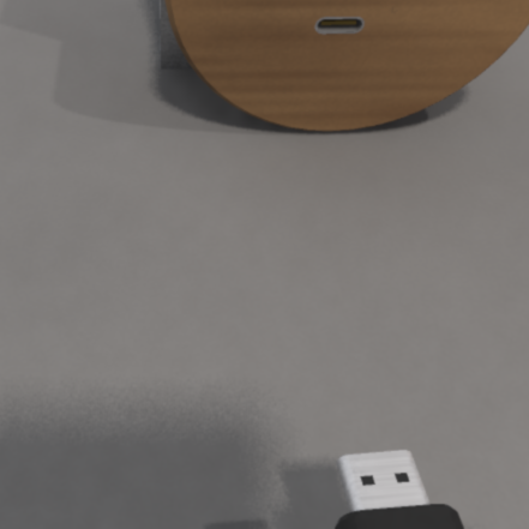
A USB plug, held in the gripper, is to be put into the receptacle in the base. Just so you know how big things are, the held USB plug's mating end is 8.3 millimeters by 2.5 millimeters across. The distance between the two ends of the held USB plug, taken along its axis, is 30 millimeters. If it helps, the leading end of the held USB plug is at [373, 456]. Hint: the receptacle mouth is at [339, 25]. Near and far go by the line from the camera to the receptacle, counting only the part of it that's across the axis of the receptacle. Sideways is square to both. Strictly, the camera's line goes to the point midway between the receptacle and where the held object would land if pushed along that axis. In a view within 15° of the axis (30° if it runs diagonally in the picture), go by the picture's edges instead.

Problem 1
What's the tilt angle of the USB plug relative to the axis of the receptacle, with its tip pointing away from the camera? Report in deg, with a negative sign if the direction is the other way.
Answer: 2
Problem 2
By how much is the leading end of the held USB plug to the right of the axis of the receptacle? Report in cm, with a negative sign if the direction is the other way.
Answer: -1.15
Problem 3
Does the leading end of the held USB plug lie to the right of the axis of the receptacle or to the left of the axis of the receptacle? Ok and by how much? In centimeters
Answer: left, 1.15 cm
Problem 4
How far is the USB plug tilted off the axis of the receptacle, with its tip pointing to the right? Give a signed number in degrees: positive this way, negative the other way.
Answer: -5
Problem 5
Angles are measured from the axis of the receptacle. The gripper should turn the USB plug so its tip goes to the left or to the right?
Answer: So the tip goes to the right.
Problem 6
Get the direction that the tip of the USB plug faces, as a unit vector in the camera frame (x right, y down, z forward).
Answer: [-0.08, -0.68, 0.73]
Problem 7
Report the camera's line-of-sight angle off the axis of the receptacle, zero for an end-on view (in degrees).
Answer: 33 degrees
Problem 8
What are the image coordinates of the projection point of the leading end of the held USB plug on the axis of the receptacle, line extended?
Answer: [486, 448]
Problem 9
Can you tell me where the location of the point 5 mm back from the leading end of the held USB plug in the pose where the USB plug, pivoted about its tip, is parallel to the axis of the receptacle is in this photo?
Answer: [383, 501]
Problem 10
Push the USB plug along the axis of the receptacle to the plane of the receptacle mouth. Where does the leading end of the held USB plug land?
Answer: [276, 32]
